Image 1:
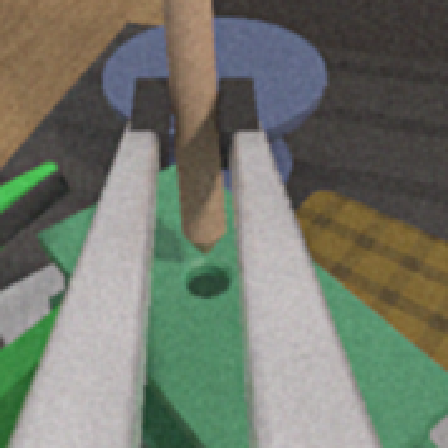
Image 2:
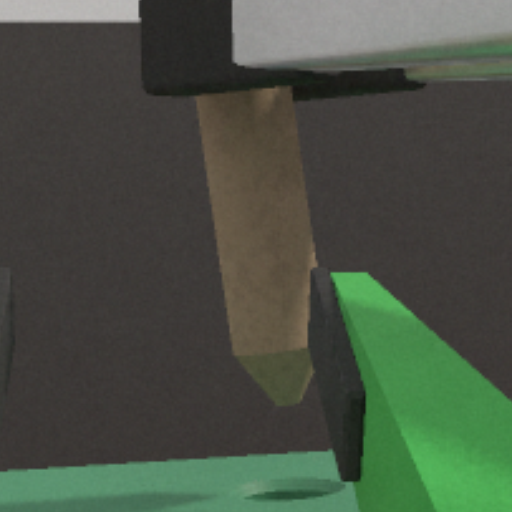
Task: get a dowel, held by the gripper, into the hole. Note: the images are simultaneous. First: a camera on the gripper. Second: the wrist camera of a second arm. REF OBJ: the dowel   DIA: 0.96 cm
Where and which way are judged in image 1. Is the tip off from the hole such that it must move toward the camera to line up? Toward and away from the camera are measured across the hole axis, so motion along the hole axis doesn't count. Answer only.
No
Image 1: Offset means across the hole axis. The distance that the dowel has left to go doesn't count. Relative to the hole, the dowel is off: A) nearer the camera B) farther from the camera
A
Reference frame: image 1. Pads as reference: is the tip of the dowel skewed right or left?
Right
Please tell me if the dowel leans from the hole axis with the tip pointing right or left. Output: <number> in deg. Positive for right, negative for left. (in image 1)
1
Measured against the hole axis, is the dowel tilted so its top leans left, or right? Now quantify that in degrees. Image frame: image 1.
1 deg left
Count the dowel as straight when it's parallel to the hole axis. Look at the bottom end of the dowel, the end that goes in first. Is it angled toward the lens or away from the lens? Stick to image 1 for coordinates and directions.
toward
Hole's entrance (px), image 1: (206, 277)
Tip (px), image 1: (205, 250)
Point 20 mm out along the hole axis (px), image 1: (203, 207)
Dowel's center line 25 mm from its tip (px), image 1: (197, 151)
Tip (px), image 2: (288, 404)
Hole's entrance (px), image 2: (287, 489)
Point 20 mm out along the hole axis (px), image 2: (275, 293)
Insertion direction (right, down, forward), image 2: [0.07, 0.99, 0.10]
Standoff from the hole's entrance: 9 mm
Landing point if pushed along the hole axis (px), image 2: (293, 489)
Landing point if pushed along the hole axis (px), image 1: (206, 280)
